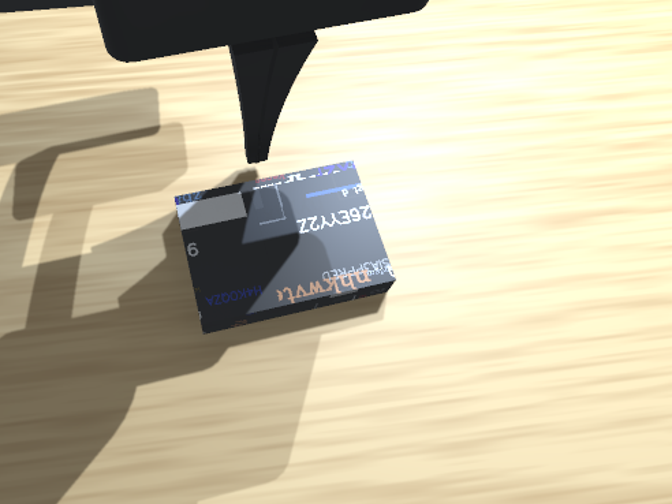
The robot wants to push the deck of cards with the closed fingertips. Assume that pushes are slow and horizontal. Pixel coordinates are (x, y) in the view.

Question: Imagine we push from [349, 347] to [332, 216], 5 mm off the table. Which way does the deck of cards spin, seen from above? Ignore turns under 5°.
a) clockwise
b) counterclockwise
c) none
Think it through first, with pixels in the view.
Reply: In the view, it goes mostly up.
The center of mass is at [280, 244].
The push's line passes right of the center of mass.
Pushing up, right of the center of mass, turns it counterclockwise.
Answer: b
